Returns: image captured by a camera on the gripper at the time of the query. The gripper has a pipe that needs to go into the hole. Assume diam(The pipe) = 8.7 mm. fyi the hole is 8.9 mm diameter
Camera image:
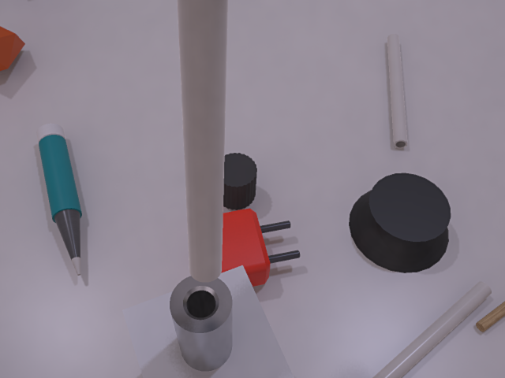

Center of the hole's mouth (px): (201, 302)
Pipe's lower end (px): (205, 269)
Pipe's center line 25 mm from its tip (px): (204, 204)
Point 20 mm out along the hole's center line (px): (197, 274)
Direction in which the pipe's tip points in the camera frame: [-0.05, 0.72, 0.70]
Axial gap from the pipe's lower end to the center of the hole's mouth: 23.2 mm
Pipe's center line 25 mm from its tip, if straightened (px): (201, 222)
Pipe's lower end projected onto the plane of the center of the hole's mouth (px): (208, 302)
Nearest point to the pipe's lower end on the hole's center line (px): (196, 269)

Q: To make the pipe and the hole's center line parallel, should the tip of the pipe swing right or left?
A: Right

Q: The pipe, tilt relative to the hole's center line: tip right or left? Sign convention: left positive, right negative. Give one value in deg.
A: 3

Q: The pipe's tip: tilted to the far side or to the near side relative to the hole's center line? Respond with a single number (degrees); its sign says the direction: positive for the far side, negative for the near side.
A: -12

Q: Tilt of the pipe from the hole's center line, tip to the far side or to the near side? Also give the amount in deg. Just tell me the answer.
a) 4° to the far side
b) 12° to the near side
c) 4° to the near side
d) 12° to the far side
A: b
